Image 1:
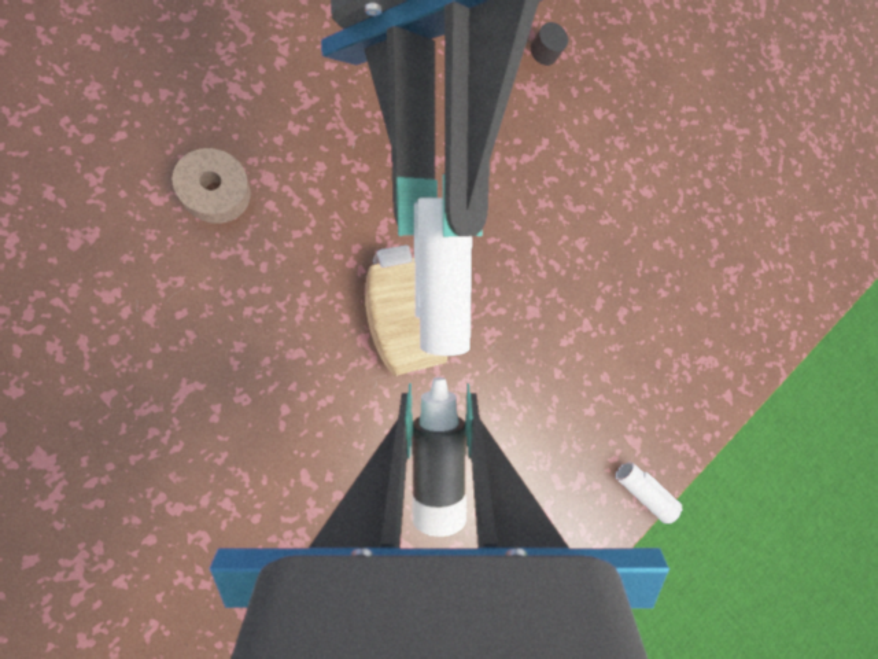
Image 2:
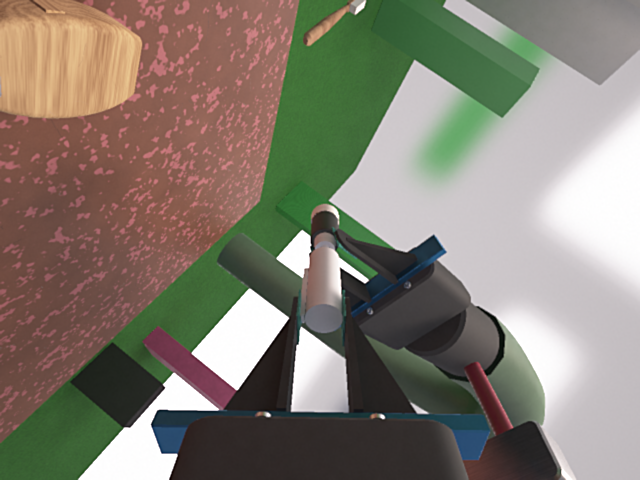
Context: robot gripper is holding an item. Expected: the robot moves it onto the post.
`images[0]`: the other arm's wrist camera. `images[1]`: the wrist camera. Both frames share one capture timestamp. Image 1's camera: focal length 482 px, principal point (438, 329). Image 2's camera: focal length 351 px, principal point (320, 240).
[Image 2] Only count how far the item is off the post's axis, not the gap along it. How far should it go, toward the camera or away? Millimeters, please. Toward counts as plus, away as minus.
-3 mm
